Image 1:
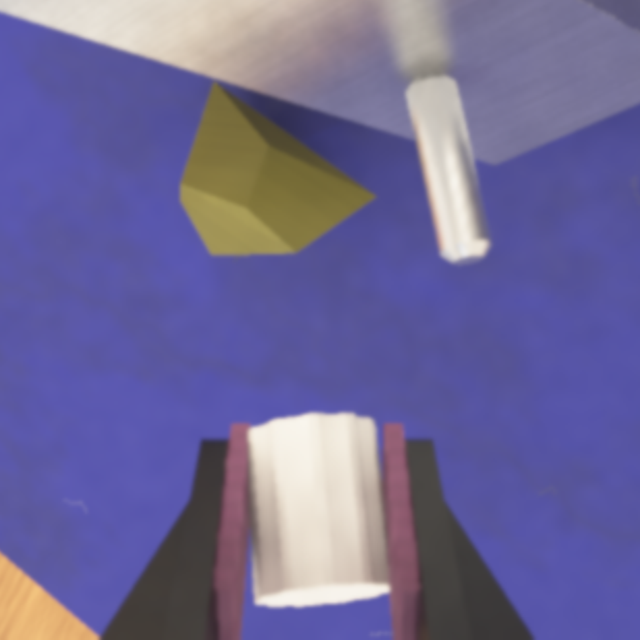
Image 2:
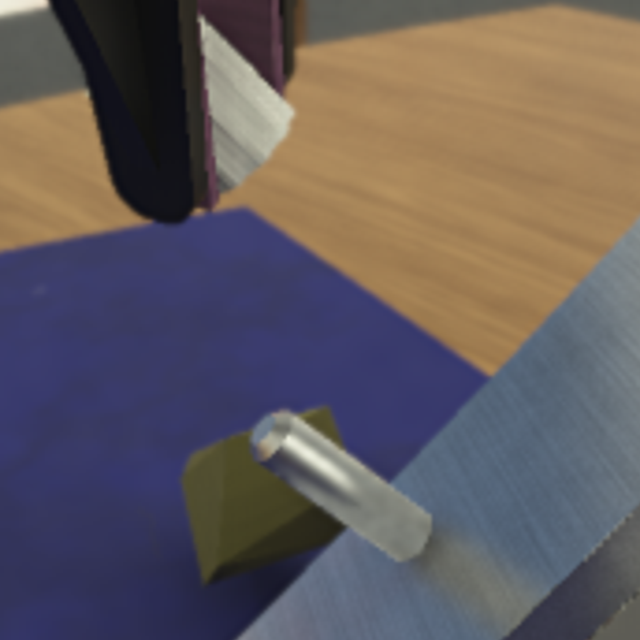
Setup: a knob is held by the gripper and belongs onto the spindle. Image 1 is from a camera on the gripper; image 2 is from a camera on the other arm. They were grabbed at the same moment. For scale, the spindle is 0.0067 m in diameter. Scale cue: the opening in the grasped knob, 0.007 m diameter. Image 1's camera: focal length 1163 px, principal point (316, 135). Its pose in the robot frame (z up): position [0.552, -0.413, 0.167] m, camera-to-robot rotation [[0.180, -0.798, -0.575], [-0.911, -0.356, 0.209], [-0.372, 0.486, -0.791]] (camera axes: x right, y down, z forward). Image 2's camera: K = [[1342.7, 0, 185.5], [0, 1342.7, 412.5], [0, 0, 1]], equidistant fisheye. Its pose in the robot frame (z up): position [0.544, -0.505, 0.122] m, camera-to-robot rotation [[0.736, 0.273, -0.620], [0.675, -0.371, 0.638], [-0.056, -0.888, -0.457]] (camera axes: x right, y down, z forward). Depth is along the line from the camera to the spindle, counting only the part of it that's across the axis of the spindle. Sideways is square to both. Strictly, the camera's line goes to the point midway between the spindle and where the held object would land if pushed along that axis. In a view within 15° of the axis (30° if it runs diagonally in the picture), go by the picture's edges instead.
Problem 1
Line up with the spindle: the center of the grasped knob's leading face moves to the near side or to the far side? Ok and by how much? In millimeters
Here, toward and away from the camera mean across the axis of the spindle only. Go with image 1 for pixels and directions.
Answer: 9.8 mm to the far side
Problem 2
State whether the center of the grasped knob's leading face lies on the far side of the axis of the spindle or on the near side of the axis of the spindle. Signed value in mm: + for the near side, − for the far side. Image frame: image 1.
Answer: 9.8
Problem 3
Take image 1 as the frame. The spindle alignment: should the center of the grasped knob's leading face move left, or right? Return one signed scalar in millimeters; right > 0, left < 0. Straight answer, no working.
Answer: 22.0
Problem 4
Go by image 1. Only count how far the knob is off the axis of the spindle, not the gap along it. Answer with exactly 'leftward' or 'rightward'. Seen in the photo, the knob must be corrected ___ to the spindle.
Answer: rightward
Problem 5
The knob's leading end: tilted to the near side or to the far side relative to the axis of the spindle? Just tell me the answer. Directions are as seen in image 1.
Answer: Far side
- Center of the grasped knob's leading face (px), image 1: (310, 431)
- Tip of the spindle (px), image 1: (468, 259)
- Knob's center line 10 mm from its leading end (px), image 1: (318, 524)
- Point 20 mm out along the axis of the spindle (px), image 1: (504, 420)
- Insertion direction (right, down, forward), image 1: [-0.16, -0.91, 0.38]
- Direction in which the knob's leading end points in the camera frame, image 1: [-0.09, -0.88, 0.47]
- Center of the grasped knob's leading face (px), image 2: (243, 153)
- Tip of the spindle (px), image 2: (263, 429)
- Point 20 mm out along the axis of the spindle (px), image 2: (121, 327)
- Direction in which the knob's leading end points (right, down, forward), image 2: [0.68, 0.61, 0.41]
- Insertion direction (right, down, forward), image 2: [0.76, 0.54, 0.37]
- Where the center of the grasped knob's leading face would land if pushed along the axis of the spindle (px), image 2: (364, 251)
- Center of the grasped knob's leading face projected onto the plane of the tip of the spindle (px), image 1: (285, 271)
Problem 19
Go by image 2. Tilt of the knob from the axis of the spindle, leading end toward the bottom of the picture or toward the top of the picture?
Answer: Down
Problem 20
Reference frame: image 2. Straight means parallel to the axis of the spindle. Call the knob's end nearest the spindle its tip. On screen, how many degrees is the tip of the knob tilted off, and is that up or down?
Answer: 6°, down
